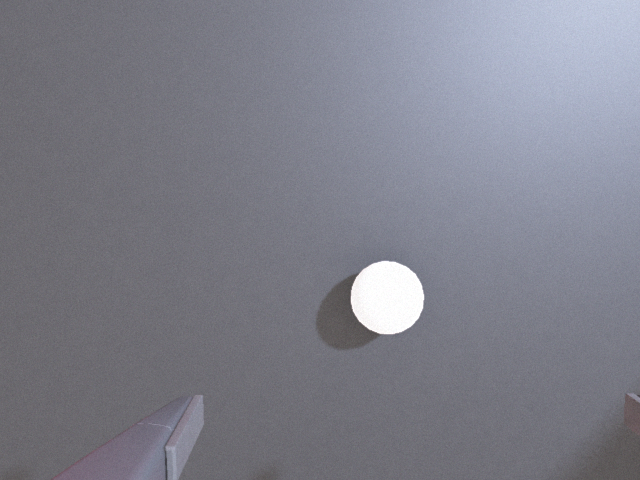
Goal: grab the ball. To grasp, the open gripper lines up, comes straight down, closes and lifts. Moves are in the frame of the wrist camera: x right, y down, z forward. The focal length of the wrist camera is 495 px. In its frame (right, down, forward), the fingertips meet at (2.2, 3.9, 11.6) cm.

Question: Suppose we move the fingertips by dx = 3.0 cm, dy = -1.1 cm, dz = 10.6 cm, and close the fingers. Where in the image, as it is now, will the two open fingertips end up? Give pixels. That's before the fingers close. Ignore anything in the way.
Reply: (327, 302) and (545, 302)

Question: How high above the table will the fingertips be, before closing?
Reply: 1.9 cm

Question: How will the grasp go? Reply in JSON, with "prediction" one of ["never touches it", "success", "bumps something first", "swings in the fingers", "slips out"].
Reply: {"prediction": "success"}

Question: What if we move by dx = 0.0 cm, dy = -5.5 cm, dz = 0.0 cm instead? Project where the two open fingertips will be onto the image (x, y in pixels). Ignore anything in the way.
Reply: (203, 171) and (623, 171)

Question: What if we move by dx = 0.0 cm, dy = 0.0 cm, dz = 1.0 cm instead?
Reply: (213, 395) and (598, 394)
